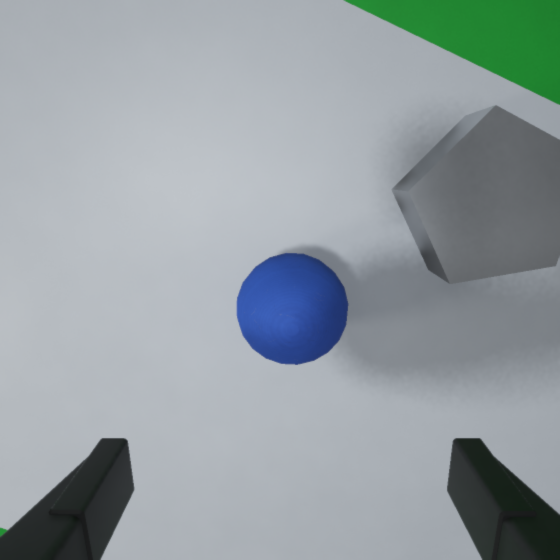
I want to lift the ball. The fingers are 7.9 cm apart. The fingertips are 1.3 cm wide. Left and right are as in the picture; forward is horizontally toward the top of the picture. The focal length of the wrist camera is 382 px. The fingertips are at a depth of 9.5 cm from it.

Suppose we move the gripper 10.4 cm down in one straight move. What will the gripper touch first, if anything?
Nothing

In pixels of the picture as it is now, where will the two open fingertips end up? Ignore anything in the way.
(211, 317) and (365, 316)
